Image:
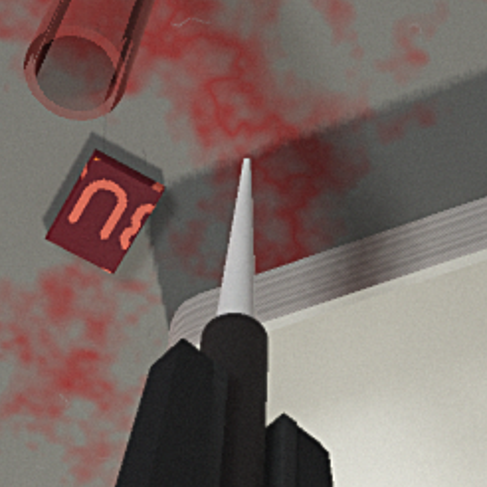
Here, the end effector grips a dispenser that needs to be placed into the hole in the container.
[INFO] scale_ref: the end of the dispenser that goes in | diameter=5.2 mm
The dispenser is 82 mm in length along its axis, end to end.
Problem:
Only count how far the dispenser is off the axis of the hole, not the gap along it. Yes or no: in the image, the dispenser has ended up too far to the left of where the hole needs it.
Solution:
No
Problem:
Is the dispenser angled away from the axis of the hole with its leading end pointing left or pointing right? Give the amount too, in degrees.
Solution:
2.0 deg left
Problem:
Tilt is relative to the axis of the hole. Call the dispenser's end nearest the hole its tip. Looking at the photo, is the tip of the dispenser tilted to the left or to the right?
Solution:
To the left.
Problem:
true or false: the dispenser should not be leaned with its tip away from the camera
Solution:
true
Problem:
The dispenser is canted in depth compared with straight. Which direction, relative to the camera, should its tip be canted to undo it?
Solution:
Toward the camera
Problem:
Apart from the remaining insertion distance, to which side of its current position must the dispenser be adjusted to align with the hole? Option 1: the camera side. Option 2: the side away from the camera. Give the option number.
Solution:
1
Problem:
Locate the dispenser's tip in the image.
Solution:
(247, 161)
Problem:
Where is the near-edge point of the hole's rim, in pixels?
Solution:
(83, 37)
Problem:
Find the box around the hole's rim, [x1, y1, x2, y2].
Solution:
[34, 35, 115, 110]
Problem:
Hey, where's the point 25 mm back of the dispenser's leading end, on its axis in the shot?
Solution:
(241, 246)
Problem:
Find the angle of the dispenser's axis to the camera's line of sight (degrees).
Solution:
26.2
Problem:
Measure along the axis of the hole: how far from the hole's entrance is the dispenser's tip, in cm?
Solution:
0.56 cm
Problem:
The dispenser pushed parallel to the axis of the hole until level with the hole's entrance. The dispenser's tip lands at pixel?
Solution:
(250, 142)
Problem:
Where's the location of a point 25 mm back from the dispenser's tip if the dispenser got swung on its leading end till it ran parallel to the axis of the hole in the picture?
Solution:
(231, 254)
